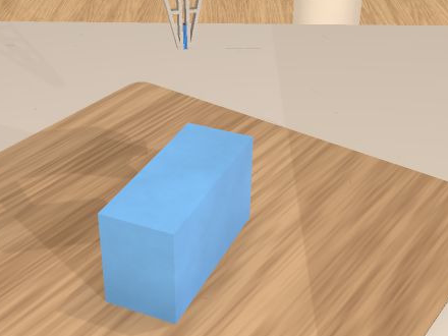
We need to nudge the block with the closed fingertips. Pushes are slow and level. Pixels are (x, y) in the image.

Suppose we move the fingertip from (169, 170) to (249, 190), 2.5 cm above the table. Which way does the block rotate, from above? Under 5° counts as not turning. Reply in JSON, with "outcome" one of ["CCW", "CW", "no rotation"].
{"outcome": "CW"}
